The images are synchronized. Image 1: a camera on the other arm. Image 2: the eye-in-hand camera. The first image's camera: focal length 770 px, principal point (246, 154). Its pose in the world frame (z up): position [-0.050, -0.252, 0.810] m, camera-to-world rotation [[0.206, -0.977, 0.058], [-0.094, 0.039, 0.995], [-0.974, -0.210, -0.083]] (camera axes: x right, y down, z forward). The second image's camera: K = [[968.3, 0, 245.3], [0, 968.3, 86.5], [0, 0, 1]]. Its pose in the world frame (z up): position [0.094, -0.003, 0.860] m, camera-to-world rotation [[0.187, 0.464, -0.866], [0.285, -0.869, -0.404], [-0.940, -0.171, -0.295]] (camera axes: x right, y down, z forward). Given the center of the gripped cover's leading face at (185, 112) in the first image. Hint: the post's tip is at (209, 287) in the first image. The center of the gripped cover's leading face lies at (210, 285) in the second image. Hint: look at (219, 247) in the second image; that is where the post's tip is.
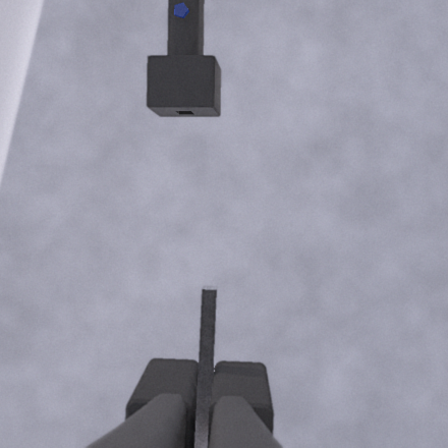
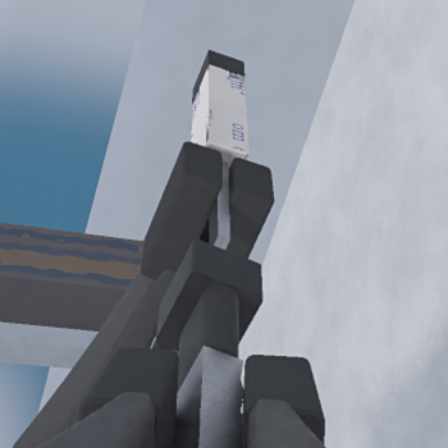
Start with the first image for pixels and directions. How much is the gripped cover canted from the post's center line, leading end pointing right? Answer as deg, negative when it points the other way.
+2
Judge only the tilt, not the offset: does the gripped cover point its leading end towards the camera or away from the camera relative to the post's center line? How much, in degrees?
2 deg towards
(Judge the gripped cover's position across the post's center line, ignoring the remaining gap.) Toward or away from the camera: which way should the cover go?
Toward the camera
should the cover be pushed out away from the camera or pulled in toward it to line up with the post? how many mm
pulled in toward the camera, 13.3 mm
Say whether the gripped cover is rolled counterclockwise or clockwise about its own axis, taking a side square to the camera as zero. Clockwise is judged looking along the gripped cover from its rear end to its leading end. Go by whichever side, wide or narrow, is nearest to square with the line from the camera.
Clockwise
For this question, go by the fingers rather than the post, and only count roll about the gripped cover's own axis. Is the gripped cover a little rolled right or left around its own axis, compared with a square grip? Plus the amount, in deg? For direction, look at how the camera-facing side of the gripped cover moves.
22 deg left
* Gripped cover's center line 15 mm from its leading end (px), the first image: (186, 36)
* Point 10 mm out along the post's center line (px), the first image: (212, 230)
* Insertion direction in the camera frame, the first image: [-0.04, 1.00, -0.04]
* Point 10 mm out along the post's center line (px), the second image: (219, 276)
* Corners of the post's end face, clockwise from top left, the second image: (218, 235), (230, 239), (221, 259), (209, 255)
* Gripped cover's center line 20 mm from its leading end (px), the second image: (207, 361)
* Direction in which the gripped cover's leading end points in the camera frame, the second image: [-0.01, -0.39, 0.92]
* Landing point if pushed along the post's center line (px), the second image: (211, 187)
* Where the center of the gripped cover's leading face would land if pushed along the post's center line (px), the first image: (177, 277)
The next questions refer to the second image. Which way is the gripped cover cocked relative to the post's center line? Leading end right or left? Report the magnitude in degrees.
1 deg right
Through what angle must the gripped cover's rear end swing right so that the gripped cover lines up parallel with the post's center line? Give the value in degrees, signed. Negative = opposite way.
+1
